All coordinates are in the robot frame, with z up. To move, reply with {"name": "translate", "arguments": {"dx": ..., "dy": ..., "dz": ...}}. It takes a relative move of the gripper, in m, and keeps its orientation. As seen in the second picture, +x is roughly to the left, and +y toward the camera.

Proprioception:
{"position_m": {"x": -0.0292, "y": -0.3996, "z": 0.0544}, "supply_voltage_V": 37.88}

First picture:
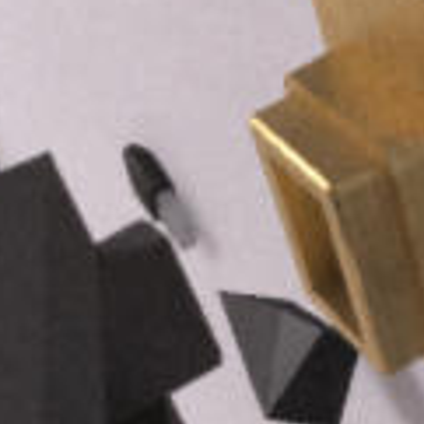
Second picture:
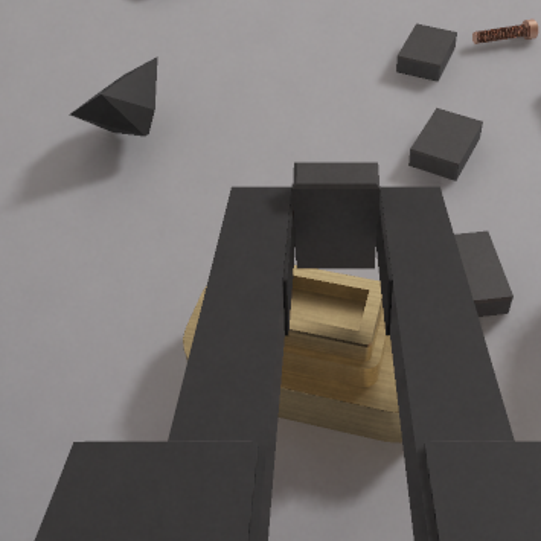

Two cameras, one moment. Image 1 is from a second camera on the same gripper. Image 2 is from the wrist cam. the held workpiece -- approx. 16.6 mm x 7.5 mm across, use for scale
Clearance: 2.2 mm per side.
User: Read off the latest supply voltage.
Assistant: 37.88 V

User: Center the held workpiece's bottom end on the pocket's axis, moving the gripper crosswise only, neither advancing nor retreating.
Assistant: {"name": "translate", "arguments": {"dx": 0.0034, "dy": 0.0009, "dz": 0.0000}}
